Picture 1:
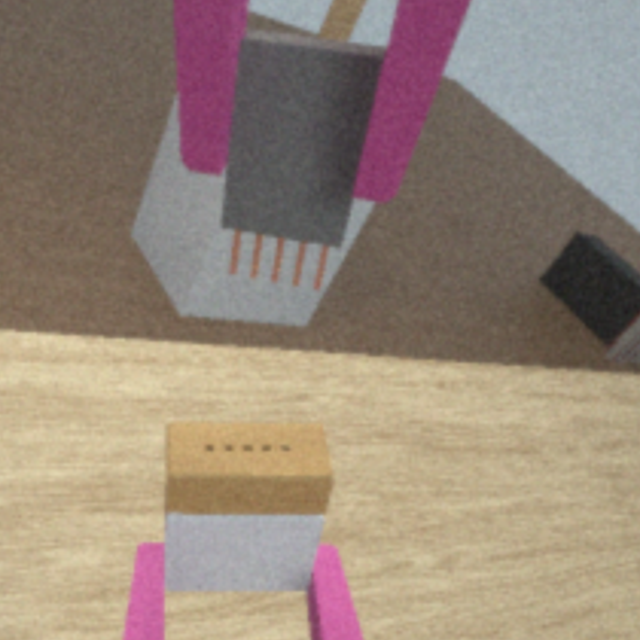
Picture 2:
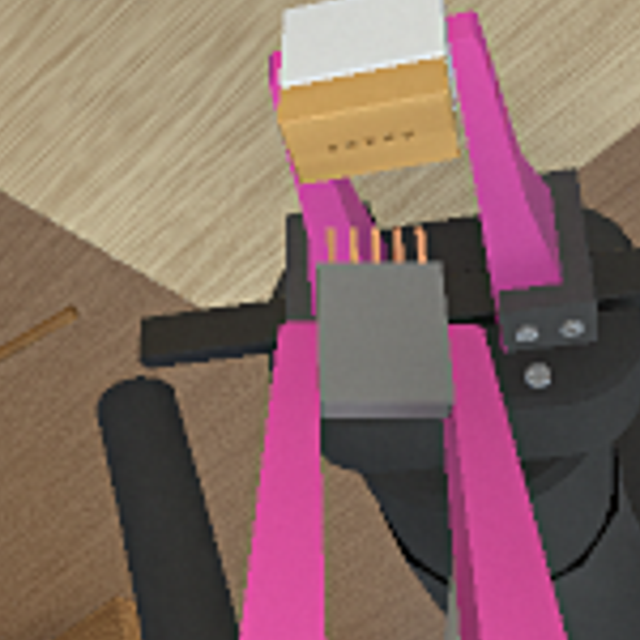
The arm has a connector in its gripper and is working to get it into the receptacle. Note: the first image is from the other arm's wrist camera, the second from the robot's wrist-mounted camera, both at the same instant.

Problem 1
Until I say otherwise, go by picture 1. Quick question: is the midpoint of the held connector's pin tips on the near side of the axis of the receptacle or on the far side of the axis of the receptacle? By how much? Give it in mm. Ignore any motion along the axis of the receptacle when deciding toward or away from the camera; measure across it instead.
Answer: Far side, 6.0 mm

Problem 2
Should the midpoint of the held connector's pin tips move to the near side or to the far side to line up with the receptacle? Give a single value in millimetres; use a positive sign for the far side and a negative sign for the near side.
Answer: -6.0

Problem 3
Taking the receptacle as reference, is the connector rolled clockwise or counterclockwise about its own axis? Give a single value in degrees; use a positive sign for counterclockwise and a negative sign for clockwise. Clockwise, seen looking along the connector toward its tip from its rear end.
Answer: -16

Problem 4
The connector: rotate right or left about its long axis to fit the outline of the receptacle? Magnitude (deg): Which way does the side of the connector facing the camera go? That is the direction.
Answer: Right, 16 degrees

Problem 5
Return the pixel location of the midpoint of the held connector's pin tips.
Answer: [274, 280]

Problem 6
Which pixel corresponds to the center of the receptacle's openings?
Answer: [247, 447]

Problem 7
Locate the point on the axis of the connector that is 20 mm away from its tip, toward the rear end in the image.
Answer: [306, 89]

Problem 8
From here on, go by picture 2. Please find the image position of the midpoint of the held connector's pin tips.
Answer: [374, 230]

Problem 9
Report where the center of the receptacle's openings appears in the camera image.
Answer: [369, 142]

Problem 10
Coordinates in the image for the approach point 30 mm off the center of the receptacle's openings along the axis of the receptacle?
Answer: [371, 328]

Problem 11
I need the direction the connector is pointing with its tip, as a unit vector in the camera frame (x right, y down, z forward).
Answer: [0.01, -0.85, 0.52]

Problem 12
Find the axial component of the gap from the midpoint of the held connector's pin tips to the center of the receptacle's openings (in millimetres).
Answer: 20.5 mm

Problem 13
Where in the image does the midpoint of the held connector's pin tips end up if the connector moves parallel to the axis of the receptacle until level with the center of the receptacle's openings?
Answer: [373, 106]

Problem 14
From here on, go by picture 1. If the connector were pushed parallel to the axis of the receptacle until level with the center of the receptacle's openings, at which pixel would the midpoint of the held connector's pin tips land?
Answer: [256, 421]

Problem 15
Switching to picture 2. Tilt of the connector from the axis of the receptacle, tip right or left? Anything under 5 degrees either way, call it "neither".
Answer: neither

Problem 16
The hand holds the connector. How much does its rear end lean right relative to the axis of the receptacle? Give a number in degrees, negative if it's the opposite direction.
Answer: 2
